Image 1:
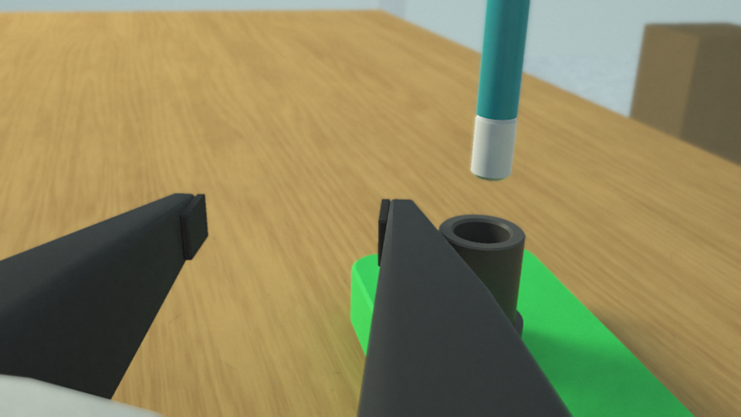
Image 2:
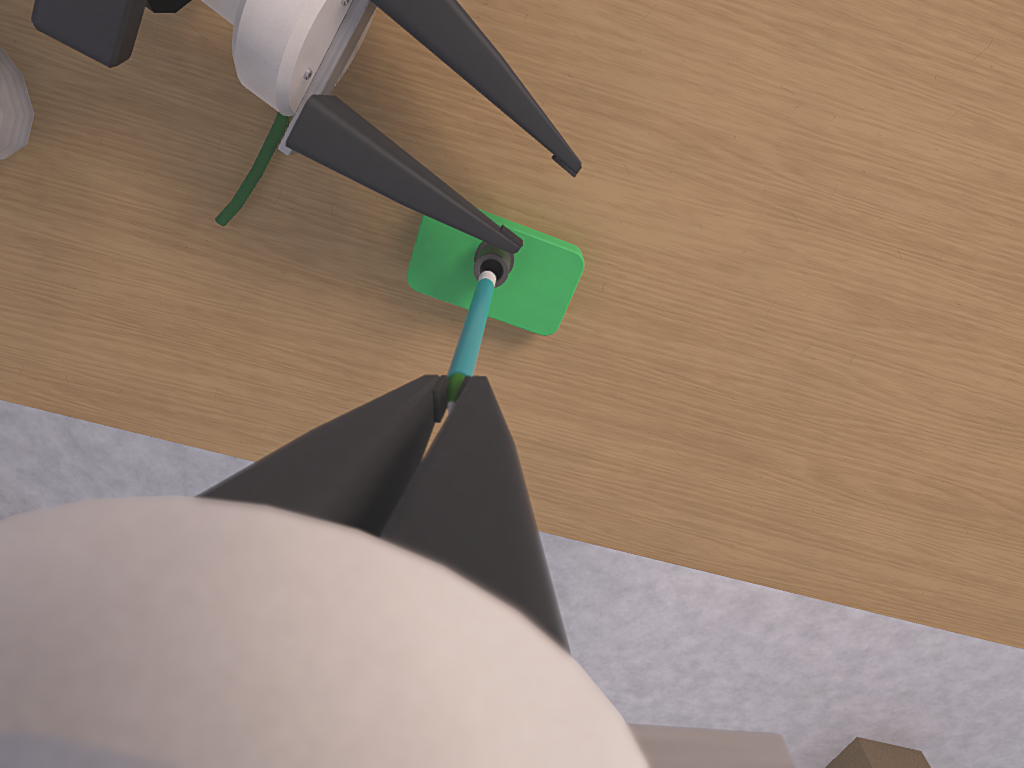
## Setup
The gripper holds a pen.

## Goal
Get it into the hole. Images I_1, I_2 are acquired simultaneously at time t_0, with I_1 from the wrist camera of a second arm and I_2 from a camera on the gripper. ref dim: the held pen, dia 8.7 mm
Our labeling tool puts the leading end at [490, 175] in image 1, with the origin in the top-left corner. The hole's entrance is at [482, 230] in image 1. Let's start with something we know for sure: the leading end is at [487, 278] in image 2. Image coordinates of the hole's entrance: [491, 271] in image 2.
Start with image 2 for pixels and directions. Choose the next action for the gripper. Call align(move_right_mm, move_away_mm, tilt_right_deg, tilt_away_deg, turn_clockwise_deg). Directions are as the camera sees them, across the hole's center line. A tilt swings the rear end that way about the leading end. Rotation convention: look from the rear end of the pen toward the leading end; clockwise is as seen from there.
align(0.7, -0.4, 0, 0, 0)
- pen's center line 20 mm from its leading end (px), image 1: [499, 85]
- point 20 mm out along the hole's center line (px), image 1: [490, 145]
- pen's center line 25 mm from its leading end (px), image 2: [483, 293]
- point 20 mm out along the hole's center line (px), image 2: [488, 281]
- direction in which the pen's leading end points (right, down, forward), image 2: [0.04, -0.47, 0.88]
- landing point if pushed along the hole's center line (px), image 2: [489, 271]
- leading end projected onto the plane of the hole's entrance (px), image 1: [484, 231]
